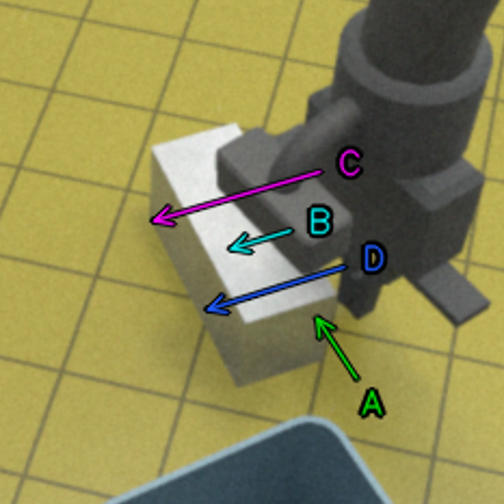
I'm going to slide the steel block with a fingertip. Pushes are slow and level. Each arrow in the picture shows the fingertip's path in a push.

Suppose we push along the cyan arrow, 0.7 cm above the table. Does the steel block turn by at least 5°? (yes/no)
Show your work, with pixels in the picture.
The push goes from [290, 230] to [231, 248].
In the picture, it goes mostly left.
The center of mass is at [236, 253]. Projected to the push's height, it's at [233, 278].
The push's line passes above the center of mass.
Pushing left, above the center of mass, turns it counterclockwise.
Answer: yes
